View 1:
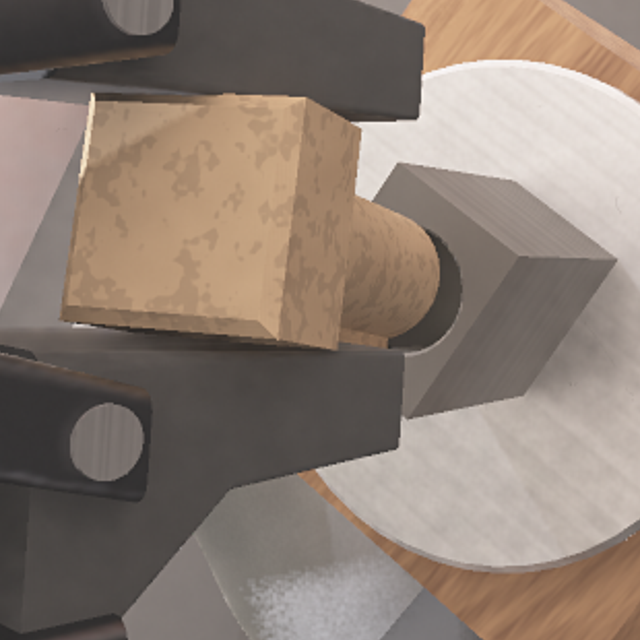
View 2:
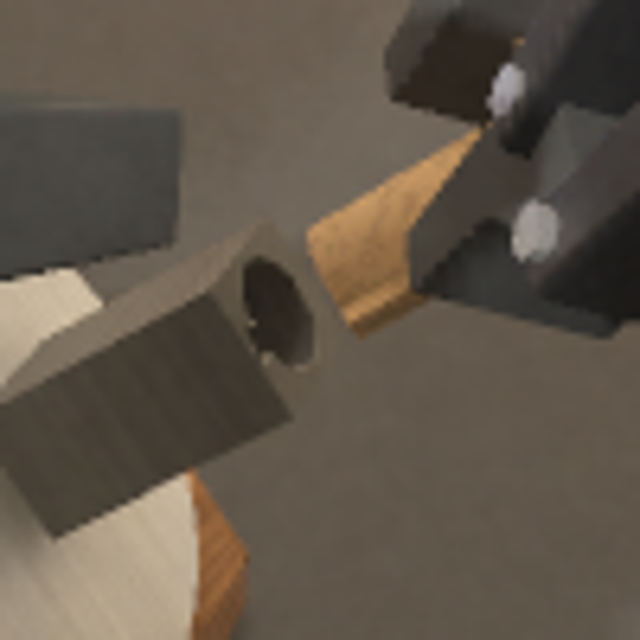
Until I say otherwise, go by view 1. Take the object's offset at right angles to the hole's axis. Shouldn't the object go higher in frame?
No
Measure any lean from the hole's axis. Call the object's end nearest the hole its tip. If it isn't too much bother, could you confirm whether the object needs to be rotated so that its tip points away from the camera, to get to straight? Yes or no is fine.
No
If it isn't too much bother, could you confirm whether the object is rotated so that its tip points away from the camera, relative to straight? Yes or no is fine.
Yes
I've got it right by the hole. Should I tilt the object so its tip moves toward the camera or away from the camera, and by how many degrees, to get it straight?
Tip toward the camera, 5°
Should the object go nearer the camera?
No
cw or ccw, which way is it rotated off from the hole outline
ccw
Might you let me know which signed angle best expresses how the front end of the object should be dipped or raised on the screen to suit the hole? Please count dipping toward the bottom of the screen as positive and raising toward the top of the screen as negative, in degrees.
-7°
